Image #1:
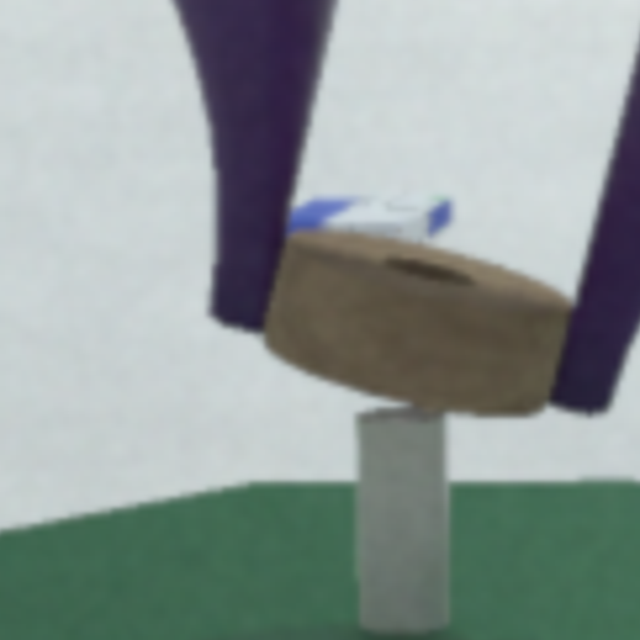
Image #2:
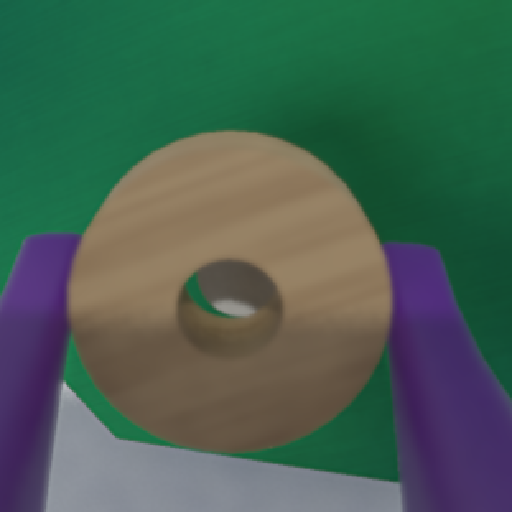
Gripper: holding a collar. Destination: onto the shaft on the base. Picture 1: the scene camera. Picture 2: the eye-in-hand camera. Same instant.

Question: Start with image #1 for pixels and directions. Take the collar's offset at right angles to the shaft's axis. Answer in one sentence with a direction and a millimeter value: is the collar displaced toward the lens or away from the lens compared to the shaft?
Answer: It is displaced 1.4 mm away from the lens.
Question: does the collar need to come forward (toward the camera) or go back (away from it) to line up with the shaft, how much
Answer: forward, 1.4 mm
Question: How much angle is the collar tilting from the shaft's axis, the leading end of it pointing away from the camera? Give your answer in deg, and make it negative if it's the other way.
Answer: +0.7
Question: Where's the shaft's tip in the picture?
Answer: [401, 415]
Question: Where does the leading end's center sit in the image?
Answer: [403, 375]
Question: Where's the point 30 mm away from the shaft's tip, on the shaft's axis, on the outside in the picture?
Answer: [396, 126]
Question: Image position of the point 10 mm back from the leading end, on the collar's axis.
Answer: [426, 282]
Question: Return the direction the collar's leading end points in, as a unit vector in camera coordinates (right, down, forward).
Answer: [-0.21, 0.93, 0.31]
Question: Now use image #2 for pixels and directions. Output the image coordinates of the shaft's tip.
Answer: [238, 275]
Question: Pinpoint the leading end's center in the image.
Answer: [230, 274]
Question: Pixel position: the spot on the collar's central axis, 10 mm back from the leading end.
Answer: [229, 305]
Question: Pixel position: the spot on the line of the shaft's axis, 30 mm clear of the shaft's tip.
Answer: [141, 387]
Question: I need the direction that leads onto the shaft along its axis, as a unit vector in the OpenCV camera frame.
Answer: [0.22, -0.46, 0.86]
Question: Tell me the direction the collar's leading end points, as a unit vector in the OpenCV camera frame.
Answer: [-0.04, -0.47, 0.88]
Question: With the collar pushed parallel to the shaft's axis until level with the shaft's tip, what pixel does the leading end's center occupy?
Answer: [240, 263]
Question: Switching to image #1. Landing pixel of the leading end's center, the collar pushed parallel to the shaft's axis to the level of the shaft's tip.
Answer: [403, 412]
